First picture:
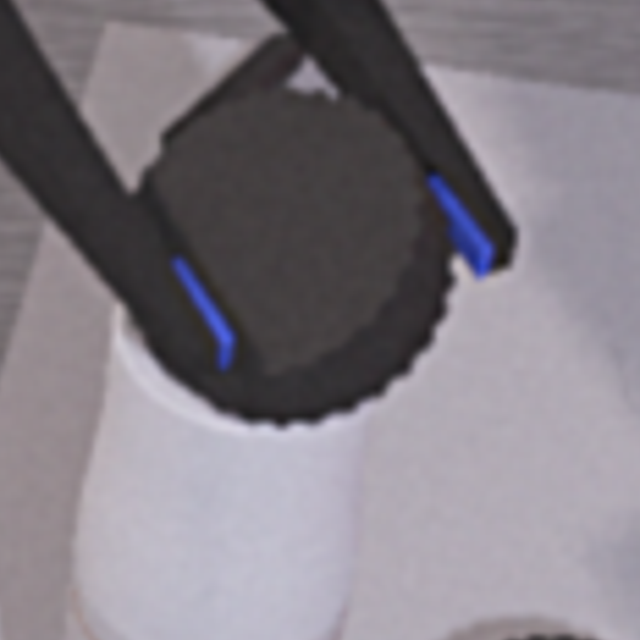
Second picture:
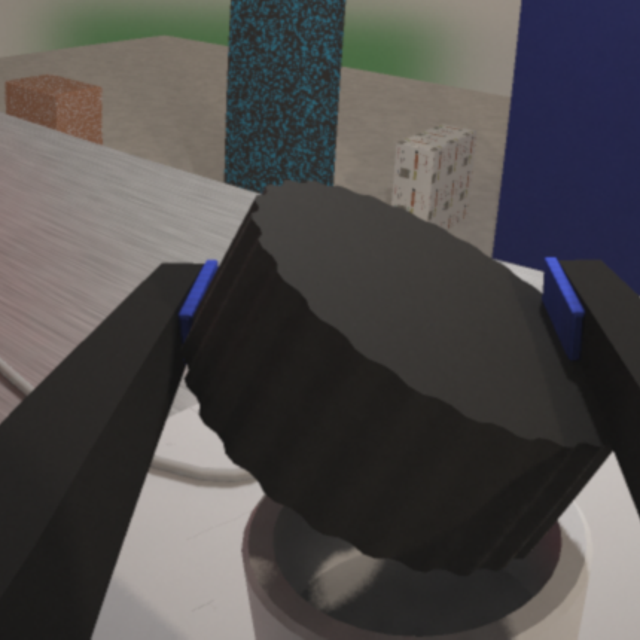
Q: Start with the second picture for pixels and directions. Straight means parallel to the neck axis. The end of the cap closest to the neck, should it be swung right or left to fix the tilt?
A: It should be swung right.

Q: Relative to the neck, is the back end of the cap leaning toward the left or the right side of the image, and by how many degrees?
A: Toward the right side, 29 degrees

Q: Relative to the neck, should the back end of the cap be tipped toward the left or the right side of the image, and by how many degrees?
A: Toward the left side, 29 degrees

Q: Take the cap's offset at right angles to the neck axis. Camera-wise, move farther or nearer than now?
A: Nearer

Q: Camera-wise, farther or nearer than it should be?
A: Farther

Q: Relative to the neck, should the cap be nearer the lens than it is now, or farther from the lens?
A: Nearer

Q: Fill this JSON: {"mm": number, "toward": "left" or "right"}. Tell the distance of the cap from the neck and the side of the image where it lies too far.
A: {"mm": 5, "toward": "left"}

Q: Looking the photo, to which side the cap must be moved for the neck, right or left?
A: Right
